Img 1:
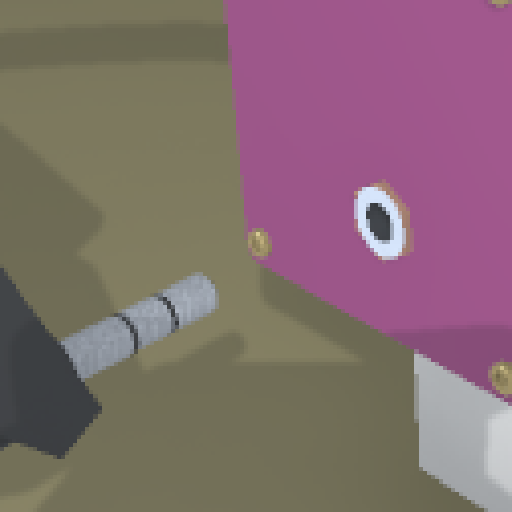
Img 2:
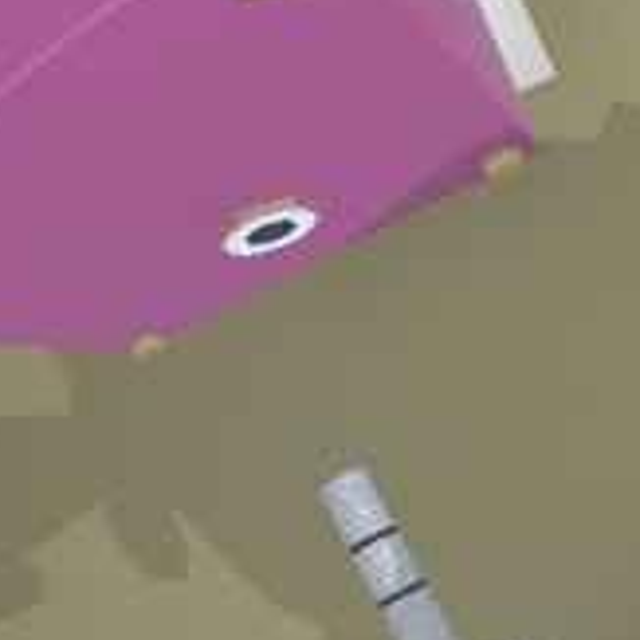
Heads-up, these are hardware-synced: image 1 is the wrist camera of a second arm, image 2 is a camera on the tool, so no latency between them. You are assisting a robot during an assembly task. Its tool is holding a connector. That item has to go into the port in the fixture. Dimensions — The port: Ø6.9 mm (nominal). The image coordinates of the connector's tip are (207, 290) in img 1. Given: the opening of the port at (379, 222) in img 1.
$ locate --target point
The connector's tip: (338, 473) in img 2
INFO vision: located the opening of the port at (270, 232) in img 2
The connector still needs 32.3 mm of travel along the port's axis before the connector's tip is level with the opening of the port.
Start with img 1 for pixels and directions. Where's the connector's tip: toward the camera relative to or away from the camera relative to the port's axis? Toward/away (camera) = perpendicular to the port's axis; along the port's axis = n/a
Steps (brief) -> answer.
Img 1: leading end at (207, 290), port at (379, 222)
Img 2: leading end at (338, 473), port at (270, 232)
Let g be the gap along the axis, d the offset away from img 1's camera, and s the offset downward in img 1
s ≈ -0.4 mm
In img 1 it looks 28.3 mm out along the axis: 0.83 g + 0.56 d = 28.3
In img 2 it looks -1.7 mm across the axis (right is positive): -0.53 d + 0.85 s = -1.7
Solving: g = 32.4 mm, d = 2.6 mm
Answer: Away

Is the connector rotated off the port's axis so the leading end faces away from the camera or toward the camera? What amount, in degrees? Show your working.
Leading end at (207, 290)
20 mm back along its center line: (106, 342)
If it were straight, that would be at (95, 337)
The difference has a component of 6.7 px toward the camera
At about 2.84 px/mm, that's 6.7 / 2.84 = 2.4 mm
Its back end leans asin(2.4 / 20) = 7° that way, so its leading end points away from the camera
Answer: 7° away
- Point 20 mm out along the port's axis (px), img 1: (281, 263)
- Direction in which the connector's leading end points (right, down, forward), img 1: [0.64, -0.39, 0.67]
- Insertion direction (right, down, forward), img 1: [0.74, -0.35, 0.58]
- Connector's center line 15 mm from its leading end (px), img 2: (394, 579)
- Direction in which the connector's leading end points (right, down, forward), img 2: [-0.48, -0.87, 0.11]
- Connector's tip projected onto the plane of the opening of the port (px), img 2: (260, 242)
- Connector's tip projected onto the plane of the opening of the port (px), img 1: (370, 223)
